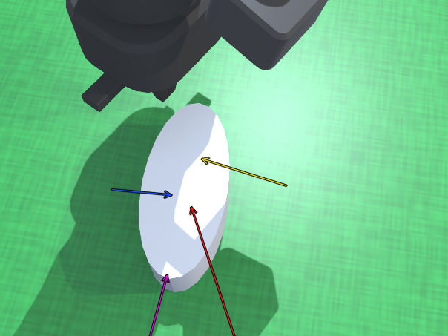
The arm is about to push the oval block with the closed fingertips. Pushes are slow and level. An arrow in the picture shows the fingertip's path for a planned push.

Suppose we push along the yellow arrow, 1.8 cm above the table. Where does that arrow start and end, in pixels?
From (286, 185) to (202, 159)

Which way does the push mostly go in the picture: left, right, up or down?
left

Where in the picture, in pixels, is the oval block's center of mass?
(186, 195)

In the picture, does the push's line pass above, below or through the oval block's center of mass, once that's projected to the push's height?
Above it

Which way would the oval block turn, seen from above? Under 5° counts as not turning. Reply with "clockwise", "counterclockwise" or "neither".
counterclockwise
